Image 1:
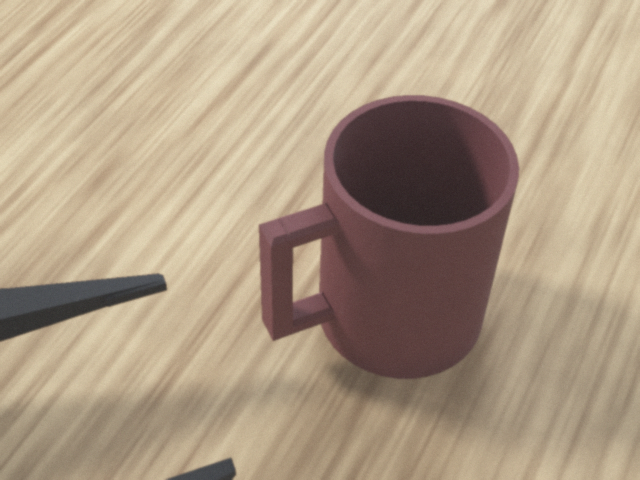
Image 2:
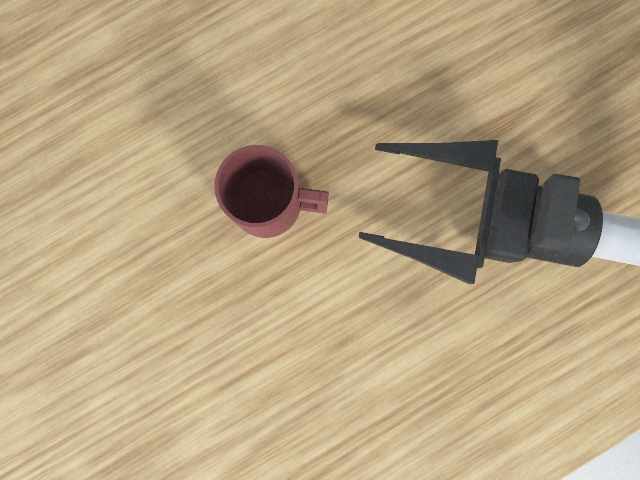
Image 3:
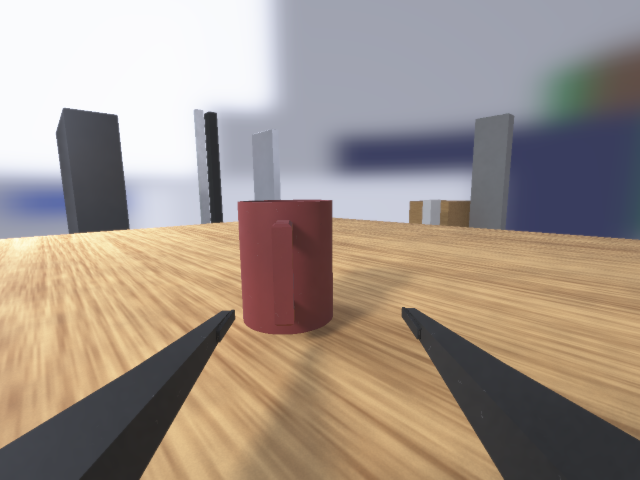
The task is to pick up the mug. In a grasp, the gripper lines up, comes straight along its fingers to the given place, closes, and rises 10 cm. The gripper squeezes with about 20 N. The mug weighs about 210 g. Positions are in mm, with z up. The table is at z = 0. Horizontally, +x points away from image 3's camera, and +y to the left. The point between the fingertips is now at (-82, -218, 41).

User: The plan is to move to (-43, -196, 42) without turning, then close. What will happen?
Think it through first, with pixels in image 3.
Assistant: Open fingertips: (216, 288) and (349, 286)
Their height above the table: 42 mm
Way in: clear.
The fingers overlap it by 5 mm from their tips.
Width at the pads: 11 mm
Once gripped, the pads press on it head-on.
Weight: about 210 g
Center of mass: (287, 268)
The pads can hold that.
Answer: It's held firmly, and lifts cleanly.
